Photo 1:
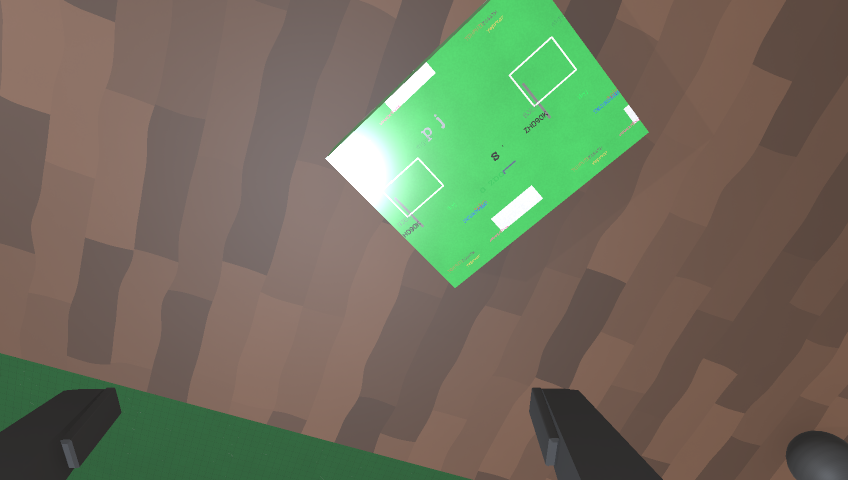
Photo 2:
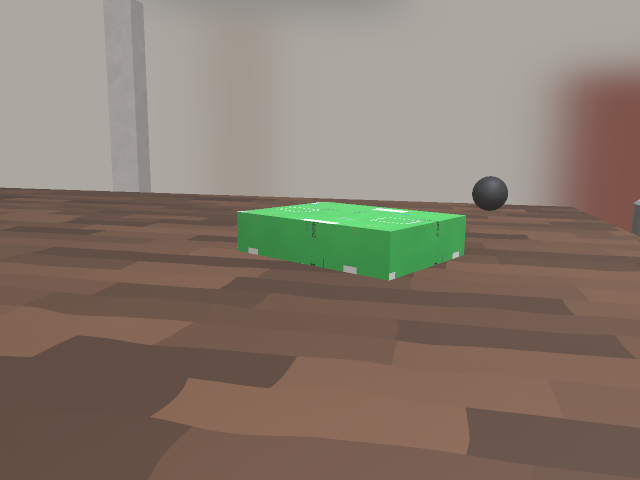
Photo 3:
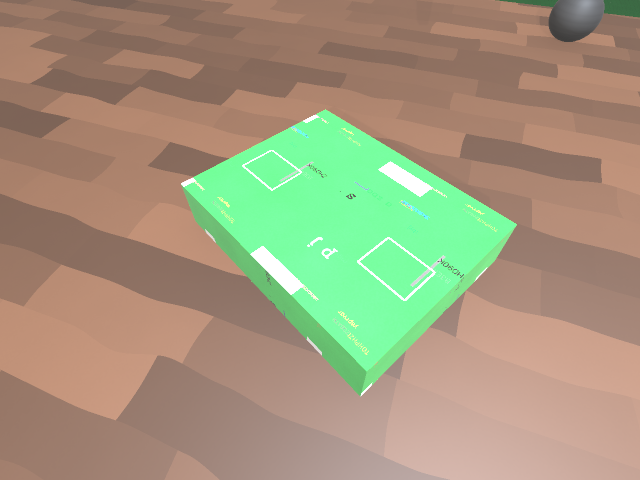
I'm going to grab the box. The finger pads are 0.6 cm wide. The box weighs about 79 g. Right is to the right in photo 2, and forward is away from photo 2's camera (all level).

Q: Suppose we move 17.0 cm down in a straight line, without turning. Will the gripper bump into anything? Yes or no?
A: Yes
